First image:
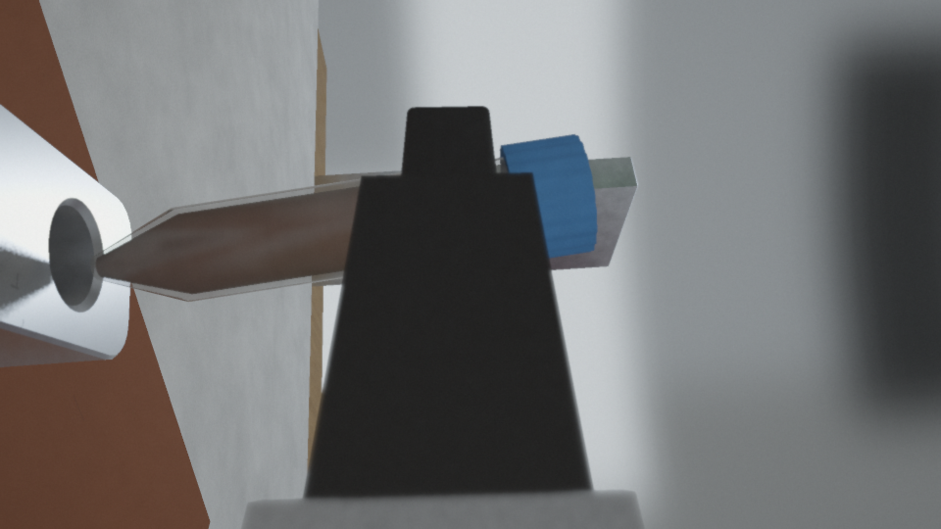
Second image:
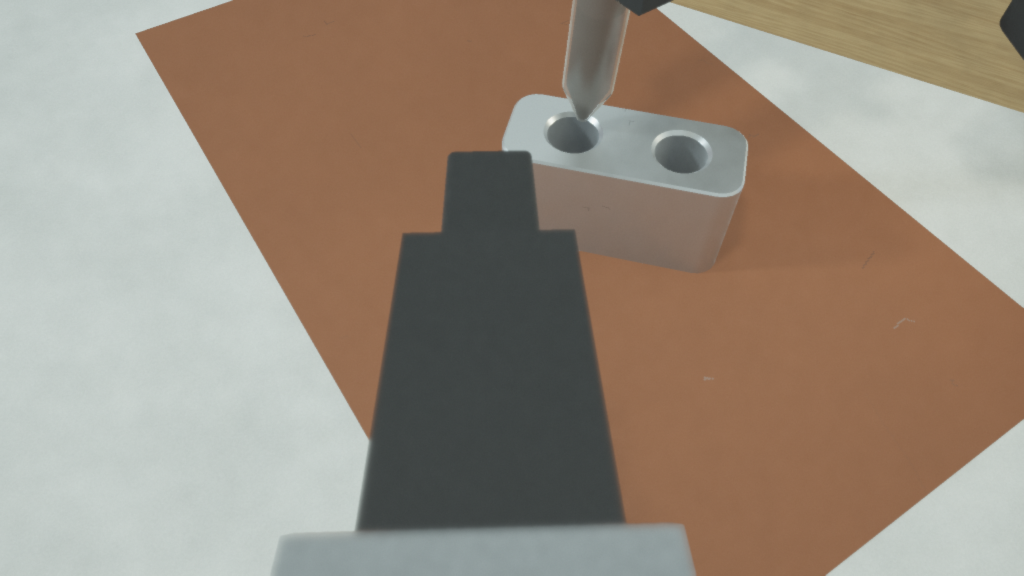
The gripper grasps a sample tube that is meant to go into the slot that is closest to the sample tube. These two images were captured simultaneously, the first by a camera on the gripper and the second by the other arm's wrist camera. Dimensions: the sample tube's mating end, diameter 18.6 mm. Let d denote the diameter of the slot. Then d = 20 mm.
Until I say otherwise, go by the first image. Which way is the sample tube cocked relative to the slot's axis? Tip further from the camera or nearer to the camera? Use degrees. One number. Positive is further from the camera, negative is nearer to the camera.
1.5
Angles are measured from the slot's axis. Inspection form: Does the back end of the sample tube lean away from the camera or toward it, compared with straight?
The back end leans 1.5° toward the camera.
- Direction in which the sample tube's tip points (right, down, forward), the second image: [-0.04, 0.50, 0.87]
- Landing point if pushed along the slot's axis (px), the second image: (581, 126)
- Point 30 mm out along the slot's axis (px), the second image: (579, 68)
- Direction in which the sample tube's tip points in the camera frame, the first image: [-0.99, 0.15, -0.02]
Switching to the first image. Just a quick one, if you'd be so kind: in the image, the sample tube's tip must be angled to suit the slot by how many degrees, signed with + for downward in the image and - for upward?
-5.0°
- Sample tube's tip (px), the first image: (96, 267)
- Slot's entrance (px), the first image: (78, 255)
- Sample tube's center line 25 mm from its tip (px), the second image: (590, 67)
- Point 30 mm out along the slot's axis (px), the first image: (232, 245)
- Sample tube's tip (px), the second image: (582, 117)
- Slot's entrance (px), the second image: (573, 132)
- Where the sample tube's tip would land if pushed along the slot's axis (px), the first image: (71, 269)
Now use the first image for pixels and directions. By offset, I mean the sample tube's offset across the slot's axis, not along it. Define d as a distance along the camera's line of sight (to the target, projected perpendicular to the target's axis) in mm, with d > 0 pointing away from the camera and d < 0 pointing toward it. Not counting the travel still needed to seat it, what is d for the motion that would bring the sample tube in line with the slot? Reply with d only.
3.4
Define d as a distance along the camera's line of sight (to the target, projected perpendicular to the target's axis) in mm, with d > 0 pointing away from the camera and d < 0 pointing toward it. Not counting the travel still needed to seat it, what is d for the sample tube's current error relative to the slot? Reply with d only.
-3.4
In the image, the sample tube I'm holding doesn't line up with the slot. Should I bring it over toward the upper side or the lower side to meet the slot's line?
upper
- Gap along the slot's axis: 4.8 mm
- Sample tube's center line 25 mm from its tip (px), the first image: (225, 248)
